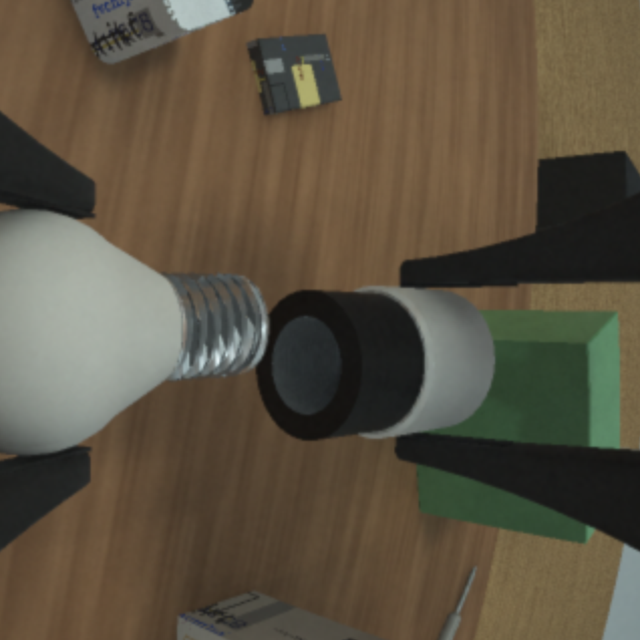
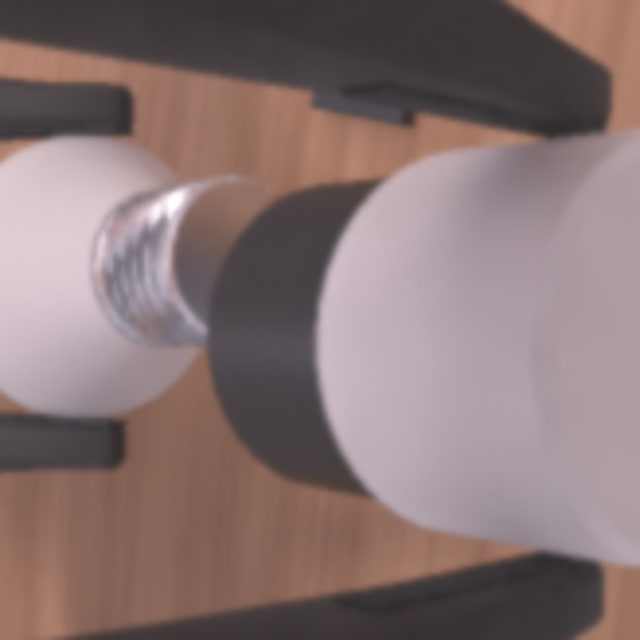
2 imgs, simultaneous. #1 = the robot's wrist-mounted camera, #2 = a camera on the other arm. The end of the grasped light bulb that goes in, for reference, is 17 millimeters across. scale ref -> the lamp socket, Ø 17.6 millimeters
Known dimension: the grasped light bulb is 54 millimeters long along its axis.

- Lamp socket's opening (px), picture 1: (305, 365)
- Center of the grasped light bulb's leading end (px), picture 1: (237, 324)
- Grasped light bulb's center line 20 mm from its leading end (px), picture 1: (132, 328)
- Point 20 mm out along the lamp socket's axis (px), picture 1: (217, 368)
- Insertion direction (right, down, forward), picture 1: [0.85, 0.03, 0.53]
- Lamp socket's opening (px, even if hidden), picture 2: (337, 336)
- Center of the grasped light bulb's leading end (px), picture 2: (239, 259)
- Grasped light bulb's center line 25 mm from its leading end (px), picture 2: (127, 272)
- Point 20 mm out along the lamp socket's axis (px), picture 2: (224, 331)
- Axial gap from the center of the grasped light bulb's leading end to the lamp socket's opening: 16 mm
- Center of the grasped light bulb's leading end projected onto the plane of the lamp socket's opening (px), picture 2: (334, 255)
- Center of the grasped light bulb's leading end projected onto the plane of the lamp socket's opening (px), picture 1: (308, 325)
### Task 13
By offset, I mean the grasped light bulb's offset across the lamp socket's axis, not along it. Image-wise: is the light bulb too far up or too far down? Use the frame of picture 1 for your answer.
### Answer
Too far up
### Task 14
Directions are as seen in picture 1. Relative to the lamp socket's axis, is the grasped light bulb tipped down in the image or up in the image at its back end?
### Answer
Down
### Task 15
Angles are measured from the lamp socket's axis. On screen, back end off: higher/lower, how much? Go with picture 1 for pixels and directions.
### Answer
Lower, 2°
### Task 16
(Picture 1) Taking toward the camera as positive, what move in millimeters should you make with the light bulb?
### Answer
-1 mm
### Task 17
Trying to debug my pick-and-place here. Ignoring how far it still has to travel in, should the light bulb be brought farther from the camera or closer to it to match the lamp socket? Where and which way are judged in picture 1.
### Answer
Farther
